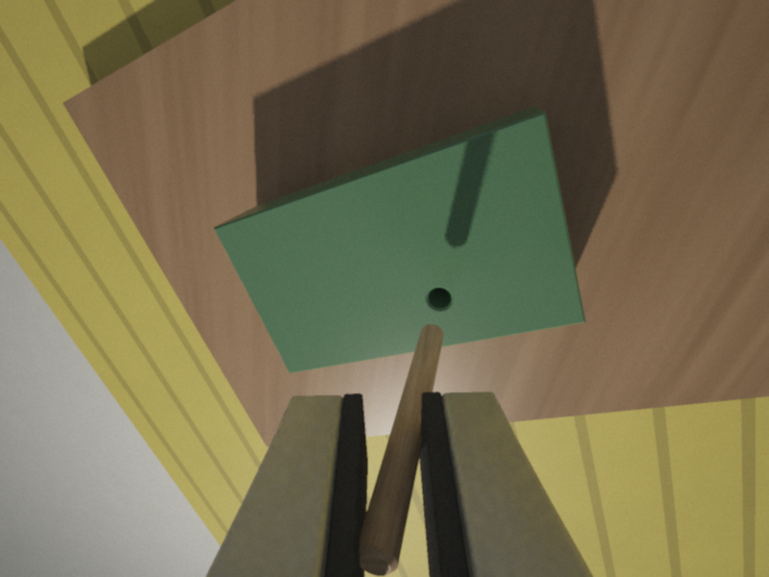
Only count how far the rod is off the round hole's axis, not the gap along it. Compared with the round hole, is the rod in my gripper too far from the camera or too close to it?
It's too far from the camera.

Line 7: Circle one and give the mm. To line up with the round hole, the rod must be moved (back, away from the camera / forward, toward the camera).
Forward, toward the camera, 1 mm

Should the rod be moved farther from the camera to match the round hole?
No
